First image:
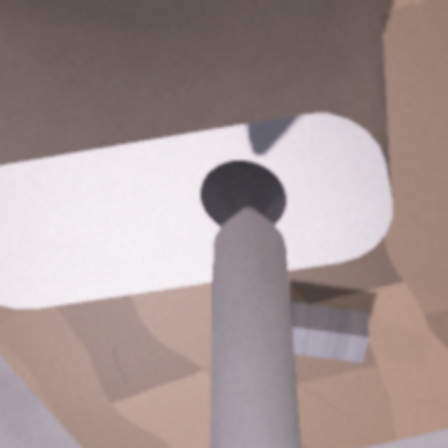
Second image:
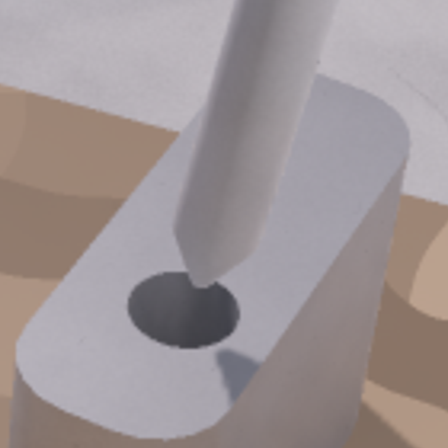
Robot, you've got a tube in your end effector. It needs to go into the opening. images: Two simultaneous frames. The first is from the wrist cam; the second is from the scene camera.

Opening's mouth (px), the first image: (243, 198)
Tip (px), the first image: (248, 215)
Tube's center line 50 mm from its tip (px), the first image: (254, 414)
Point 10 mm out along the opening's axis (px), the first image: (241, 238)
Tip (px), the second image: (200, 279)
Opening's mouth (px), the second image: (183, 309)
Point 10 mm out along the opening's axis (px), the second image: (191, 251)
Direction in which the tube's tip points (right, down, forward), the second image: [-0.20, 0.62, 0.76]
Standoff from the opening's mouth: 7.9 mm
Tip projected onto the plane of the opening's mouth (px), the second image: (194, 324)
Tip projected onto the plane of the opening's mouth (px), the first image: (250, 184)
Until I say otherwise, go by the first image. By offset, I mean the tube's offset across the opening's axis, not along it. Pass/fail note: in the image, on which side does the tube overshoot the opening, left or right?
Right
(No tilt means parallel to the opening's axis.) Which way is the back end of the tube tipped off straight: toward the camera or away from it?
The back end is tipped toward the camera.
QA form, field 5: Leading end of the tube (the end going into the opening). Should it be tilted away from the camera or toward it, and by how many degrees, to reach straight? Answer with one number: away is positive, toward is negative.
-10°
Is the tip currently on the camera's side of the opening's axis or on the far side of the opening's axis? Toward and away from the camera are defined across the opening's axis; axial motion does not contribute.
Camera's side
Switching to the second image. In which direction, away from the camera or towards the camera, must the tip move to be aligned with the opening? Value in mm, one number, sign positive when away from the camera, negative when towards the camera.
+2.6
